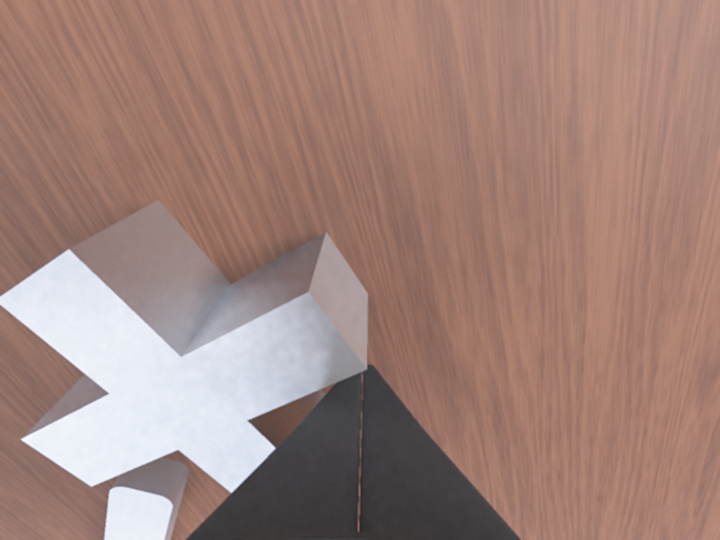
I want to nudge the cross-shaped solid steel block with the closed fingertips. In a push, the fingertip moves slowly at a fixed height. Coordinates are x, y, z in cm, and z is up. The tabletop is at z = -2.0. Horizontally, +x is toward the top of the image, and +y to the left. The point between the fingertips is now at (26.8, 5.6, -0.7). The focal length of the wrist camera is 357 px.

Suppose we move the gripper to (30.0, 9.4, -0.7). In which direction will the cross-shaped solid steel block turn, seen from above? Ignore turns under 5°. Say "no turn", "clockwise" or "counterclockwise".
counterclockwise

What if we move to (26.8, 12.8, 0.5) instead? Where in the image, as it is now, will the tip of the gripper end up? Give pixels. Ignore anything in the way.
(87, 410)

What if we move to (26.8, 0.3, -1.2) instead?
(539, 374)

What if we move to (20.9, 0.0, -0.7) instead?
(516, 506)

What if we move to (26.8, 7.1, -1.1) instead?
(312, 372)

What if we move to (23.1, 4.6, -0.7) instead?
(391, 465)
